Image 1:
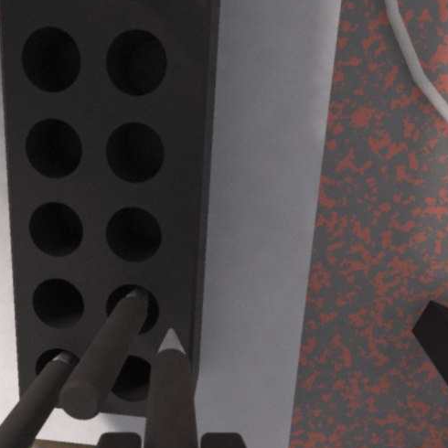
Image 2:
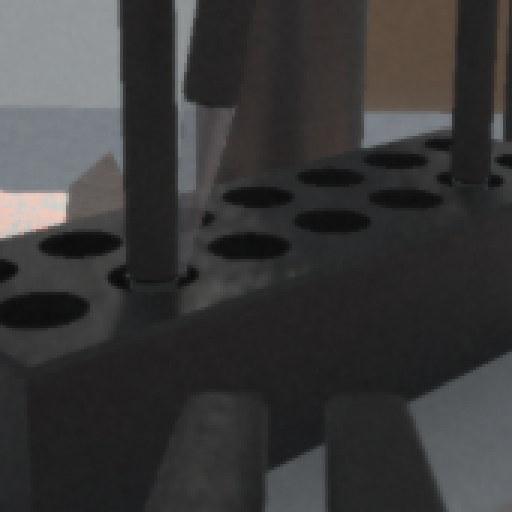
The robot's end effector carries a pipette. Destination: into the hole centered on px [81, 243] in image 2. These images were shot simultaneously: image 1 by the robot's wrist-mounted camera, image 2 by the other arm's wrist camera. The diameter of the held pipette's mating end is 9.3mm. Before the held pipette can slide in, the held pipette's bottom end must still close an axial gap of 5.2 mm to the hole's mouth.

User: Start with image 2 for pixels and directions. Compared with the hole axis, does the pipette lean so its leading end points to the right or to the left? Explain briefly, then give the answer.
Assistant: Leading end at [179, 273]
30 mm back along its center line: [207, 112]
If it were straight, that would be at [177, 109]
The difference has a component of 29.9 px to the right
At about 5.85 px/mm, that's 29.9 / 5.85 = 5.1 mm
Its tail end leans asin(5.1 / 30) = 10° that way, so its leading end points to the left
=> left

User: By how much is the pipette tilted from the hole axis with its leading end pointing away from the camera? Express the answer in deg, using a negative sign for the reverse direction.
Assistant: +2

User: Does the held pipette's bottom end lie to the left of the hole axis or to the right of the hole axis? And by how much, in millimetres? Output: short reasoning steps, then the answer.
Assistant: Leading end at [179, 273], hole at [81, 243]
Gap along the axis ≈ 5.2 mm
Pushed straight in, it lands at [180, 300]
Its miss has a component of 97.2 px to the right
Scale that way ≈ 5.29 px/mm
Offset = 97.2 / 5.29 = 18.4 mm
=> right, 18.4 mm

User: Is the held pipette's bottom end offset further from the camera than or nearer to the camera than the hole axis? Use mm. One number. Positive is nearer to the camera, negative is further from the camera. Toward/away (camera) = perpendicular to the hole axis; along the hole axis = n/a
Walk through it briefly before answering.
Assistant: Image 2: leading end at [179, 273], hole at [81, 243]
Image 1: leading end at [171, 331], hole at [58, 303]
Let g be the gap along the axis, d the offset away from image 2's camera, and s the offset to the right in image 2
s ≈ 18.4 mm
In image 2 it looks -6.2 mm out along the axis: 0.94 g + 0.33 d - 0.01 s = -6.2
In image 1 it looks 30.9 mm across the axis (right is positive): -0.99 d - 0.11 s = 30.9
Solving: g = 5.3 mm, d = -33.3 mm
=> +33.3

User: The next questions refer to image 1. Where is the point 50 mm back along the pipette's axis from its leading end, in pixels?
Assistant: [171, 392]

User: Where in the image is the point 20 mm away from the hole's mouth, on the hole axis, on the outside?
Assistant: [36, 327]

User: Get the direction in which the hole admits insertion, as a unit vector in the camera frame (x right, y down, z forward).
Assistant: [0.13, -0.32, 0.94]

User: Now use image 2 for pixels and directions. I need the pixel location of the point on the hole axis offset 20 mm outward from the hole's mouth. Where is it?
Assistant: [77, 149]

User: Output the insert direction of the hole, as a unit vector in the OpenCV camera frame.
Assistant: [-0.01, 0.97, 0.23]

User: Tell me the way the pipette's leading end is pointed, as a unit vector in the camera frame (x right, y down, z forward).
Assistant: [-0.18, 0.95, 0.24]

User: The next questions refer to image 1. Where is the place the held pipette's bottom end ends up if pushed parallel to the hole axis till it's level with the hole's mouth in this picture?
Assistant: [173, 325]
